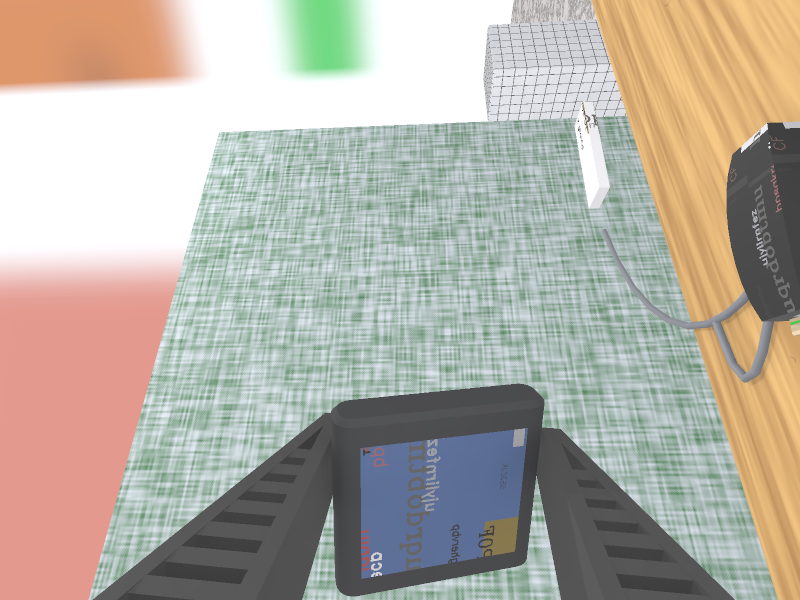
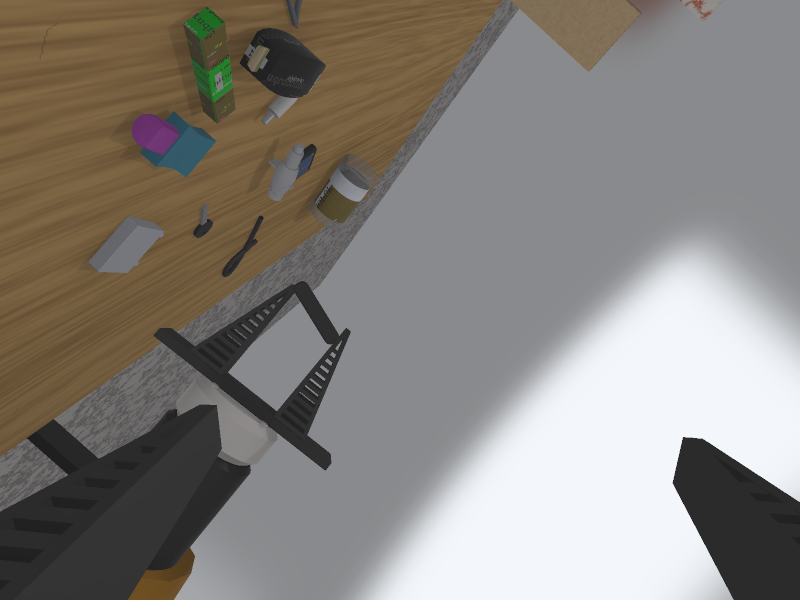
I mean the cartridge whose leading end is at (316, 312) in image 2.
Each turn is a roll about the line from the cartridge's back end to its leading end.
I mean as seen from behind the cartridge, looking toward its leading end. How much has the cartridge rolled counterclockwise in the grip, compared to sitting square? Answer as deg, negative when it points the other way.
19
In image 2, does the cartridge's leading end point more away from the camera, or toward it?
toward
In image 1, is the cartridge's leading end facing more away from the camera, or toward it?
away
